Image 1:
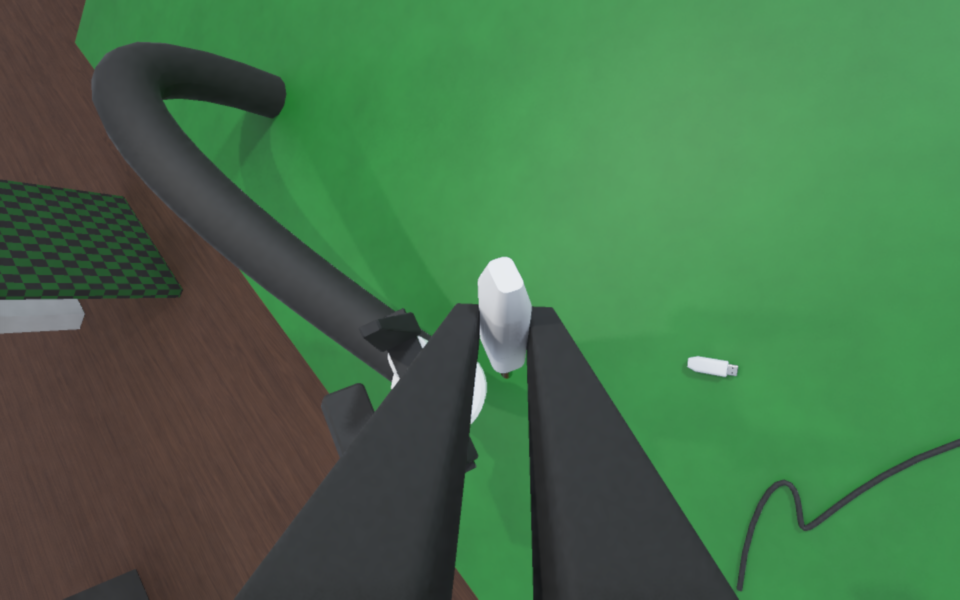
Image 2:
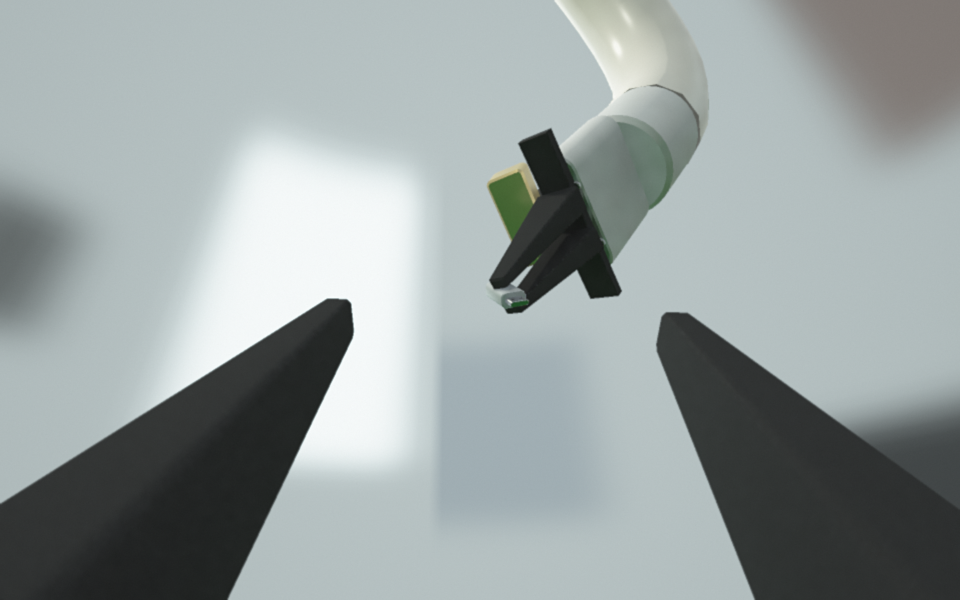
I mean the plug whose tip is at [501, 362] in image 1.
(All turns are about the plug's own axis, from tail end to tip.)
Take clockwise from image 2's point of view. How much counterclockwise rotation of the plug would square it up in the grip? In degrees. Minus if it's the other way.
24
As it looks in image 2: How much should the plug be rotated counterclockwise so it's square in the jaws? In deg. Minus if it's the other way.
24
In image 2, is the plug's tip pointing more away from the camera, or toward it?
Toward
